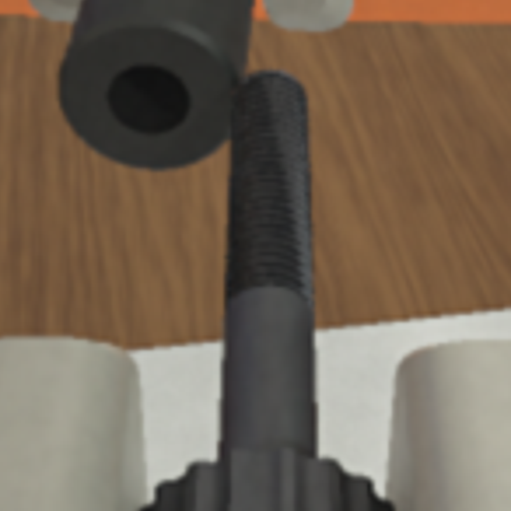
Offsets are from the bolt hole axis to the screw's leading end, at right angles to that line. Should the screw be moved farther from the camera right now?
Yes

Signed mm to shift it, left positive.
6 mm

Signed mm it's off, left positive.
-6 mm

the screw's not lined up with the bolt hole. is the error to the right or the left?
to the right

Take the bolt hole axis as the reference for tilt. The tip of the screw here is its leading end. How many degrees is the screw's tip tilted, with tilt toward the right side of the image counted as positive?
-3°

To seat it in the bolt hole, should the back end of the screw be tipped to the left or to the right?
left

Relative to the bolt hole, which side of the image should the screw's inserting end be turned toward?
Right
